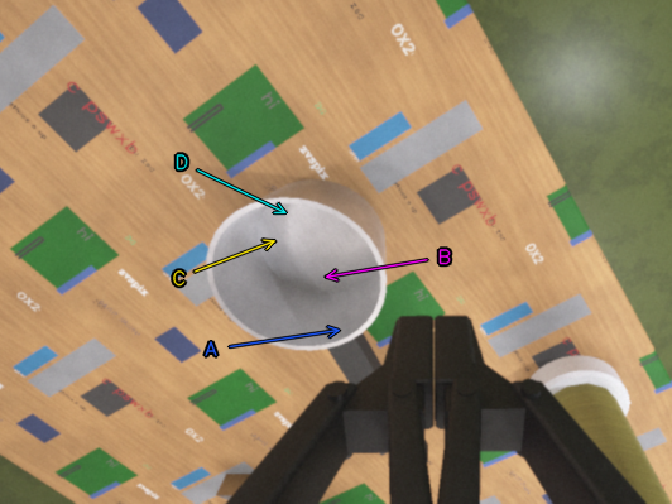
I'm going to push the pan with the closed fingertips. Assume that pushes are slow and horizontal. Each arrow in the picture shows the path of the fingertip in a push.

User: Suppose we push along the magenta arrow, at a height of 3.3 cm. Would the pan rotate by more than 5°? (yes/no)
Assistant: no
